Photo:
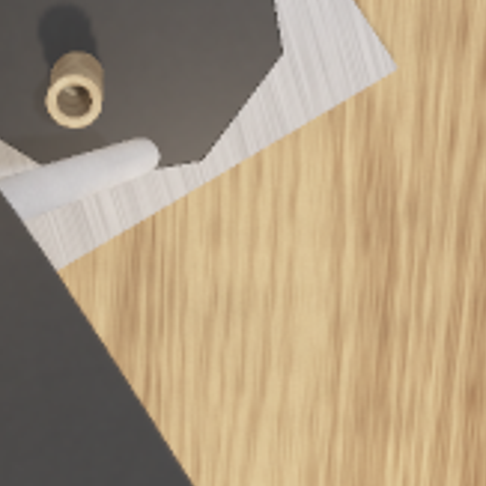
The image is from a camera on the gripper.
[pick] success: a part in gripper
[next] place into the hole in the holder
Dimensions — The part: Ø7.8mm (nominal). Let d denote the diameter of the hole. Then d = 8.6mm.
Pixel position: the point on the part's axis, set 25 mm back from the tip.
[107, 167]
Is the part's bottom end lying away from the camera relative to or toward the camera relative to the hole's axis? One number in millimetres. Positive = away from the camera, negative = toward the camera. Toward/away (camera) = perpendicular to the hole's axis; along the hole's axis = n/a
1
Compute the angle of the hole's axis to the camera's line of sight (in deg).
16
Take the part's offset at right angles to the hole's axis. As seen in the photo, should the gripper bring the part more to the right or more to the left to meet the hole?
It should bring it more to the left.
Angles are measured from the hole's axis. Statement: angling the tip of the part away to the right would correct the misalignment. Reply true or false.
false
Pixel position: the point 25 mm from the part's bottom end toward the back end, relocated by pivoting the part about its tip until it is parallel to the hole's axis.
[142, 195]
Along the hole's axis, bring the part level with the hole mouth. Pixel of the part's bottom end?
[138, 109]
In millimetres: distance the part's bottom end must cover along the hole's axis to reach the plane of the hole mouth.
Unclear at this size: probably 18 to 50 mm. A closer look would settle it.
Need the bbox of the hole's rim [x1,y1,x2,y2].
[56, 84, 91, 118]
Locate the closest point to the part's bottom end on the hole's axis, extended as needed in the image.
[68, 147]
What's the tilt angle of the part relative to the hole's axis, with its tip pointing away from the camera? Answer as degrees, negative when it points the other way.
12
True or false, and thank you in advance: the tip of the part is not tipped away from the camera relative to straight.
False
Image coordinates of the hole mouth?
[74, 101]
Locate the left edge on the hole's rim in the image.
[56, 101]
